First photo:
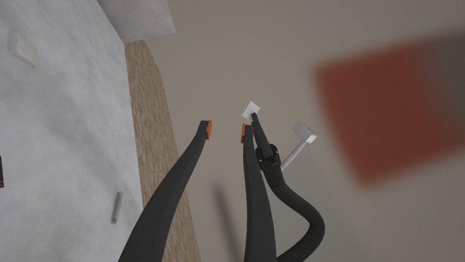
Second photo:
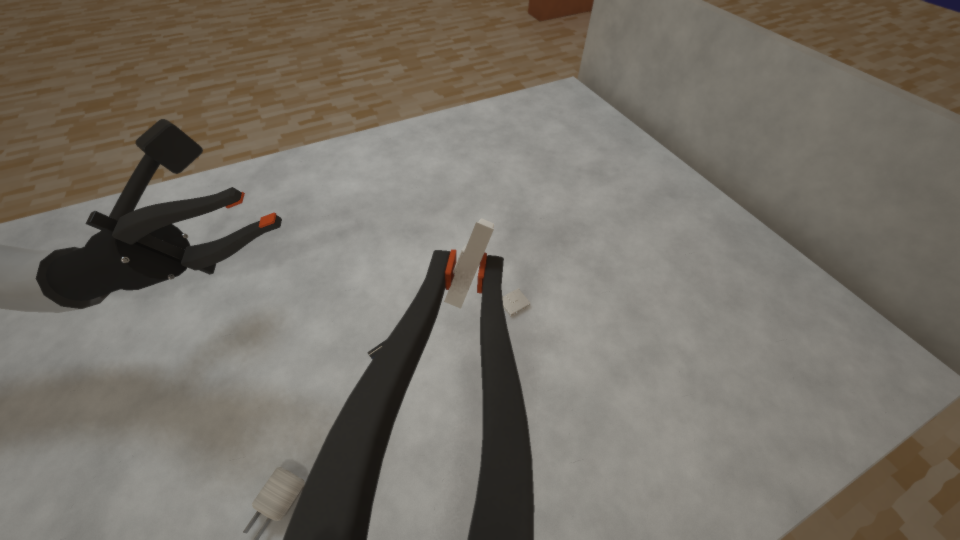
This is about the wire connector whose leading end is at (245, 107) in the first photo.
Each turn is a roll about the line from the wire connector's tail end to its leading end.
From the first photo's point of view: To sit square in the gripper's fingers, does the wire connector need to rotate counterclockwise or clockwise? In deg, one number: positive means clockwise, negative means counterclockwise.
+17

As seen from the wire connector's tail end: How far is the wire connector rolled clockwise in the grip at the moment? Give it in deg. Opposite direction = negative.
+17

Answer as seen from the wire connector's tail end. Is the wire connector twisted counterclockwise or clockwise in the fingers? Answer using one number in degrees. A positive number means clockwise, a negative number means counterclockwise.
+17

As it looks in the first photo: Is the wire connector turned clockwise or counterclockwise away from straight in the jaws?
Counterclockwise
